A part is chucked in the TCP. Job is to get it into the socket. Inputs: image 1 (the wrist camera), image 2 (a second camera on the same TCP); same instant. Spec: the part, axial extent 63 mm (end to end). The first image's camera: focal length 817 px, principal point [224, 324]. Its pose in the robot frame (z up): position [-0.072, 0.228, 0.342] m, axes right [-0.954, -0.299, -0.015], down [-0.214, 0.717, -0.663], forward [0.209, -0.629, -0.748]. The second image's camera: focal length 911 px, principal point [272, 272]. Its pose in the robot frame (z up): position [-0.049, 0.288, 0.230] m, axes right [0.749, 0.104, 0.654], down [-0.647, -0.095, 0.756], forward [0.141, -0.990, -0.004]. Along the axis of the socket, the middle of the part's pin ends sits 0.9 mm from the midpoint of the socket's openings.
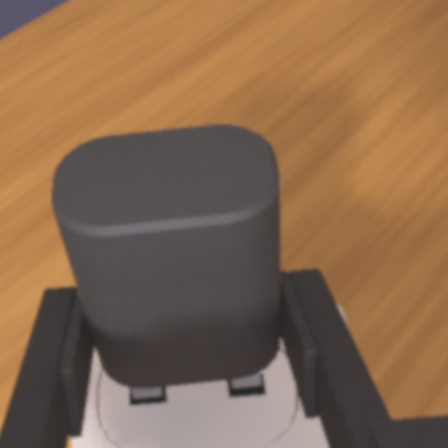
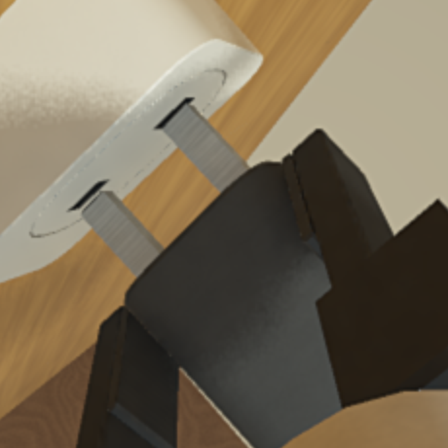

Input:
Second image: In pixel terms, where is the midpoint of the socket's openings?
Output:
[130, 155]

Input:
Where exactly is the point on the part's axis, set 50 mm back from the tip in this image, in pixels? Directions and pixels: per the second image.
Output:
[323, 364]

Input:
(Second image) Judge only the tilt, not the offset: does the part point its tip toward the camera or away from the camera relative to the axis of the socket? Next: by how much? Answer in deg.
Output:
away, 4°

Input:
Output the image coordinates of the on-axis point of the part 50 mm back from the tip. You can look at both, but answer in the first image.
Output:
[172, 227]

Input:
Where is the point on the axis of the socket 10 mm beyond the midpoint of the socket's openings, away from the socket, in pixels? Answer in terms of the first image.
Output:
[195, 361]

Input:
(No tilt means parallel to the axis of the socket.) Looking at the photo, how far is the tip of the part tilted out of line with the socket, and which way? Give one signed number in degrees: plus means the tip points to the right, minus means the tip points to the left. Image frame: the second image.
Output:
-2°

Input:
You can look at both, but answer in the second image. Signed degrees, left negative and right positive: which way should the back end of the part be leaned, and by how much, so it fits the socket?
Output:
-2°

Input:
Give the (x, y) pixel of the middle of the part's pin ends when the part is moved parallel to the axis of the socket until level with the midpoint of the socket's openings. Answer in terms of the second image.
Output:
[131, 155]

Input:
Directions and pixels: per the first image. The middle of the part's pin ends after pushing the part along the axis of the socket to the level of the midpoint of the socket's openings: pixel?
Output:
[197, 388]

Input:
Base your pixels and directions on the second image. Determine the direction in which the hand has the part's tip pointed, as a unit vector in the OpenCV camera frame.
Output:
[-0.68, -0.73, 0.08]

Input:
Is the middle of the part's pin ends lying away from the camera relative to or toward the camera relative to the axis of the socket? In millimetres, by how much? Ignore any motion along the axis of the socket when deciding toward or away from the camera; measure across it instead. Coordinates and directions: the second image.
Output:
0 mm

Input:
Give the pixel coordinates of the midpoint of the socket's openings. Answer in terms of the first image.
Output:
[197, 389]

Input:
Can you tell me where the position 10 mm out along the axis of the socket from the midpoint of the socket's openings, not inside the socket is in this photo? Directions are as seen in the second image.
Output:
[167, 197]

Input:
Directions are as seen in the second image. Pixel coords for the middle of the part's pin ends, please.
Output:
[134, 158]

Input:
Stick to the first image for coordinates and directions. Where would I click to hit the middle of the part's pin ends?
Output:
[196, 385]

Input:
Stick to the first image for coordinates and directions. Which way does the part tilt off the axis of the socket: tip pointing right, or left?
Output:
right
